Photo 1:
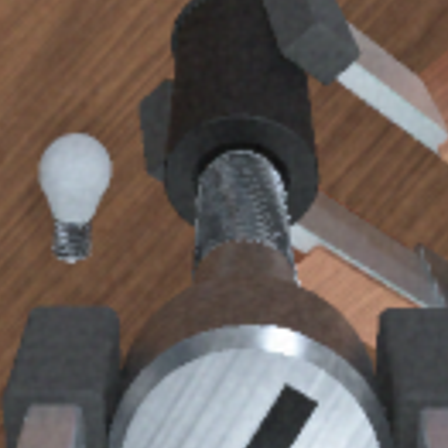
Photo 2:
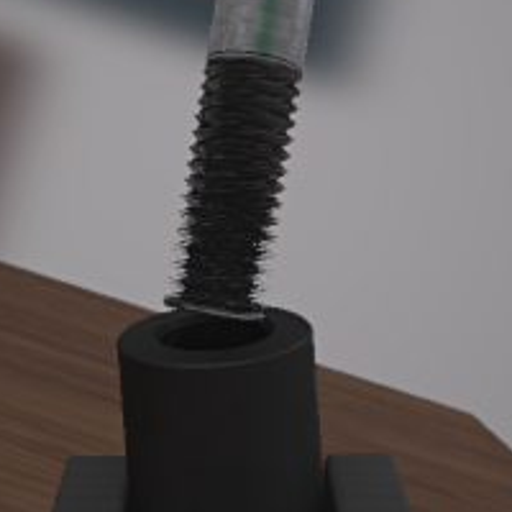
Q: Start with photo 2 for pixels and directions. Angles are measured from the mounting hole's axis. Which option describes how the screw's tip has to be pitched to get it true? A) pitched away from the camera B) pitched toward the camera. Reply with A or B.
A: A
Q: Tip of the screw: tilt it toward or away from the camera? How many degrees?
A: Away, 13°
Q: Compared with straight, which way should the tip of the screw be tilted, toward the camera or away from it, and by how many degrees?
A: Away from the camera, 13°
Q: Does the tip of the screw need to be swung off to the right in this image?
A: Yes.
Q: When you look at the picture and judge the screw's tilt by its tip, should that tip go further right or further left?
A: The tip should go further right.
